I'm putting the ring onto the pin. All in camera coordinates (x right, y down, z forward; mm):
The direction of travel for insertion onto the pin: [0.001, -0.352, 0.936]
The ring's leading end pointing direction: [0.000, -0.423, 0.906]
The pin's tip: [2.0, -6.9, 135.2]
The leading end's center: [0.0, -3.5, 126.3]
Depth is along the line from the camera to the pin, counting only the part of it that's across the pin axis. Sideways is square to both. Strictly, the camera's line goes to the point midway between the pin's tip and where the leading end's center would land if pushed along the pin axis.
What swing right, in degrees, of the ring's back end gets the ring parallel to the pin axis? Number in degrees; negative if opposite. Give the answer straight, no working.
0
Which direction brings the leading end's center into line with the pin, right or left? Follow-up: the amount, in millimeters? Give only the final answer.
right, 2.0 mm
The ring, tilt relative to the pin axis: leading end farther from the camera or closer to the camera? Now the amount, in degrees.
closer, 4 deg
